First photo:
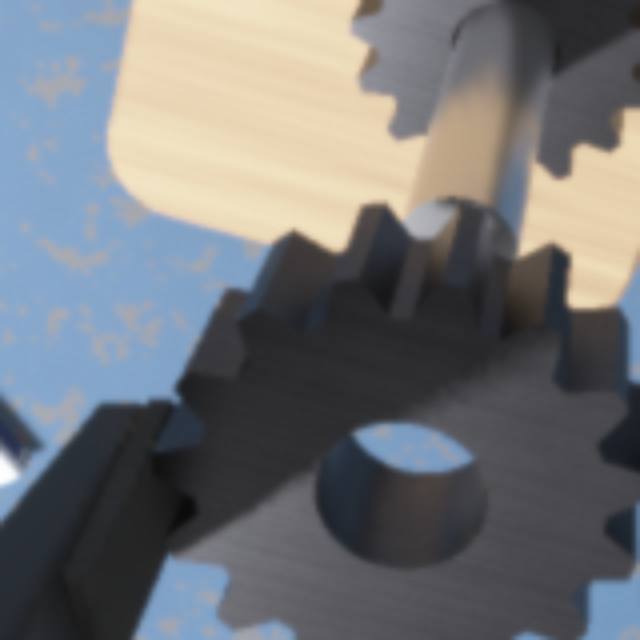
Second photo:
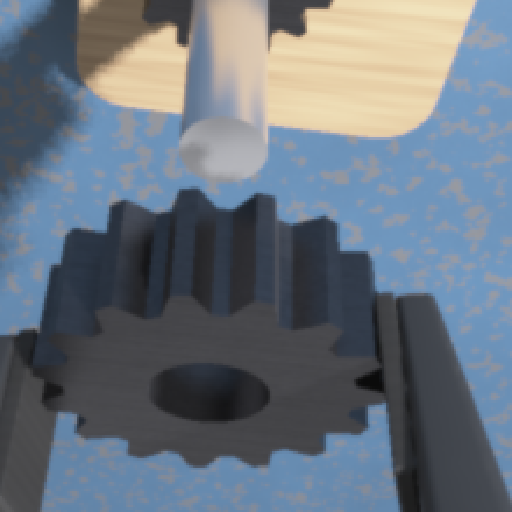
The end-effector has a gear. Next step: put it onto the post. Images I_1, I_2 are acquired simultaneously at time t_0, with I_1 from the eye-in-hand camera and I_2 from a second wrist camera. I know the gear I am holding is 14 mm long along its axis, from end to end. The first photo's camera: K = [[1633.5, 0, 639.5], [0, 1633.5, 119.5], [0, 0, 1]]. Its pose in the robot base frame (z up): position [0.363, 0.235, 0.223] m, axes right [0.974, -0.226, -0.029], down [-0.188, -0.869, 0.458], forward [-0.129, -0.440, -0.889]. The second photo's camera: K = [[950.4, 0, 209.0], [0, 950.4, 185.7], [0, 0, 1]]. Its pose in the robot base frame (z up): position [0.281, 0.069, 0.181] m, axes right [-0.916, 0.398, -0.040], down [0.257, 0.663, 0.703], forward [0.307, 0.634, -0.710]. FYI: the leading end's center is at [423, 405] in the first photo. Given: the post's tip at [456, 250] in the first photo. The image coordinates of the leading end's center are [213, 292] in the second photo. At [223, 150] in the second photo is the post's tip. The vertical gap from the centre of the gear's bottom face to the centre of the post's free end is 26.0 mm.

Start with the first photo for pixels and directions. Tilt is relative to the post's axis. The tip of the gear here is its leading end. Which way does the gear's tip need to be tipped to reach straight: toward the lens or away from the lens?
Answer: Toward the lens, by 5°.
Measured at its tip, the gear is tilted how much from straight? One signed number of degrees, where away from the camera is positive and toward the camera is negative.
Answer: +5°
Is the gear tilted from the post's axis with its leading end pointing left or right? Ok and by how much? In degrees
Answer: 0°
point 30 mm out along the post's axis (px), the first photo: [412, 433]
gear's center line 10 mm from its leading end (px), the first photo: [407, 470]
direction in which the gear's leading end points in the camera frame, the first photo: [0.01, -0.38, 0.93]
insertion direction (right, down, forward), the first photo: [0.03, -0.46, 0.89]
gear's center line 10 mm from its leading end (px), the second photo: [209, 364]
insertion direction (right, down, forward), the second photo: [0.04, -0.70, 0.71]
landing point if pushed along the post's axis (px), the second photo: [220, 150]
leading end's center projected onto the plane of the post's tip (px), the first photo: [460, 251]
